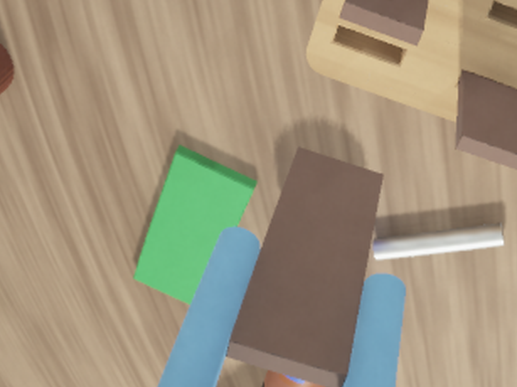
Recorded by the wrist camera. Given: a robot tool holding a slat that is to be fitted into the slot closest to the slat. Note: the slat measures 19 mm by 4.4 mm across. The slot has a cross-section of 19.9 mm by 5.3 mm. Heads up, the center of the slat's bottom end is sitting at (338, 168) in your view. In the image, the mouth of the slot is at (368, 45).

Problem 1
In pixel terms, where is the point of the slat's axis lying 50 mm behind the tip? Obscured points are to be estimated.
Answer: (291, 343)
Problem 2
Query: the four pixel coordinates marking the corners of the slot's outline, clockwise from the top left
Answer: (338, 25), (405, 49), (399, 65), (332, 41)
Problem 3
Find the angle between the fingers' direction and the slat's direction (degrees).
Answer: 0 degrees
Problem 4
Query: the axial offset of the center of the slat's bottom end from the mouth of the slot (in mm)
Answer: 58 mm
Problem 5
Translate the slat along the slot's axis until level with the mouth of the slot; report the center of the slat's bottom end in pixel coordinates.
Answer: (372, 50)
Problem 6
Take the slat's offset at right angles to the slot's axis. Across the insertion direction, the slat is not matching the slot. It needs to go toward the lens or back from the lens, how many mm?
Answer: Toward the lens, 1 mm.
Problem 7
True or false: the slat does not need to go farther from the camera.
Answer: True
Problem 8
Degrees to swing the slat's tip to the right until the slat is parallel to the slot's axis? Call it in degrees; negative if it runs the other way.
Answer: 0
